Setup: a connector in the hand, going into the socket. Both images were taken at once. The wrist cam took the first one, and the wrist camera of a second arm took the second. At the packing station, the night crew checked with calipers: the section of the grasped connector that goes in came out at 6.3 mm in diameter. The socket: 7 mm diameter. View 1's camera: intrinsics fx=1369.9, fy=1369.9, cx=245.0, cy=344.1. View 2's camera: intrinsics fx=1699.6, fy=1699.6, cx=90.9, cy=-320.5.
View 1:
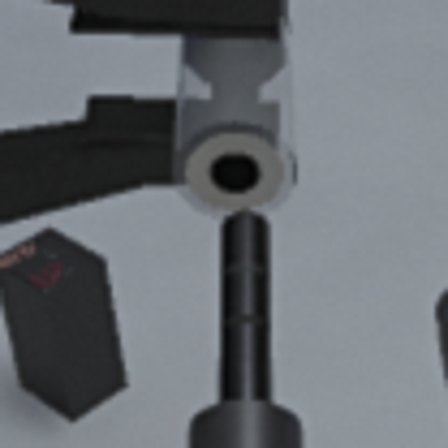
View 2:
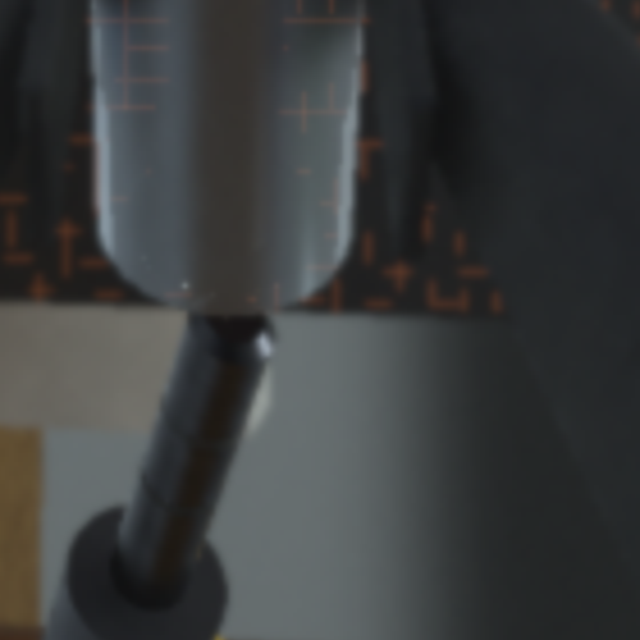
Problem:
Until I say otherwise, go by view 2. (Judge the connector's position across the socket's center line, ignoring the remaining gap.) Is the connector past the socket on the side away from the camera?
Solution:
Yes
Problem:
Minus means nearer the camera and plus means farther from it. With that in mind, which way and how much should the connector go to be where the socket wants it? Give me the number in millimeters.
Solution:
-1.3 mm
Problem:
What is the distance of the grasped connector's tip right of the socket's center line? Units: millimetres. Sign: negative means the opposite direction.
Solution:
0.8
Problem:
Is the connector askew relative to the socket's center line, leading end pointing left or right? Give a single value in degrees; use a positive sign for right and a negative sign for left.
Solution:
12.5
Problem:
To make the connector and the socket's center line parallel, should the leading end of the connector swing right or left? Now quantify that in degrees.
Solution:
Left, 12.5 degrees
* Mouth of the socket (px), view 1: (235, 173)
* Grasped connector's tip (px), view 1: (245, 220)
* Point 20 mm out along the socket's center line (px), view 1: (235, 273)
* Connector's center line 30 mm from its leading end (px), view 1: (245, 428)
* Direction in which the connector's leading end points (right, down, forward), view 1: [0.00, -0.84, 0.54]
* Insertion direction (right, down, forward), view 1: [0.00, -0.70, 0.71]
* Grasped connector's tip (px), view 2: (234, 317)
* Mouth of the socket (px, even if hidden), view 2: (224, 216)
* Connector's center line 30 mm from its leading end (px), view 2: (147, 579)
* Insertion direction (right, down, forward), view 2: [-0.03, -0.88, -0.47]
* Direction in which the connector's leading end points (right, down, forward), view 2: [0.19, -0.86, -0.47]
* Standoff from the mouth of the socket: 10.9 mm
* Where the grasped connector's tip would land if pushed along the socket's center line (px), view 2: (236, 202)
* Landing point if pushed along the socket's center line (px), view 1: (245, 168)
